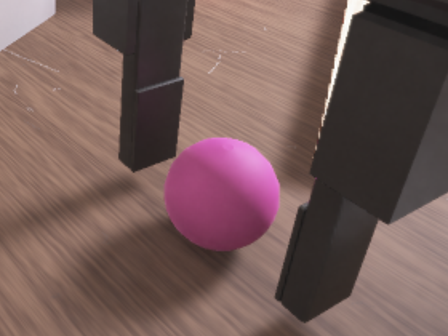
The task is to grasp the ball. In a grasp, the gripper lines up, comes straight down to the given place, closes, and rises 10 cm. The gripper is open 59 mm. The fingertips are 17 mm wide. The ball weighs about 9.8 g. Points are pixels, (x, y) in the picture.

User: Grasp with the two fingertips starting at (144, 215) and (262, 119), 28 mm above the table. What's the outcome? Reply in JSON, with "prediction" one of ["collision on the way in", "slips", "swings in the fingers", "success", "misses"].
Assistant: {"prediction": "slips"}
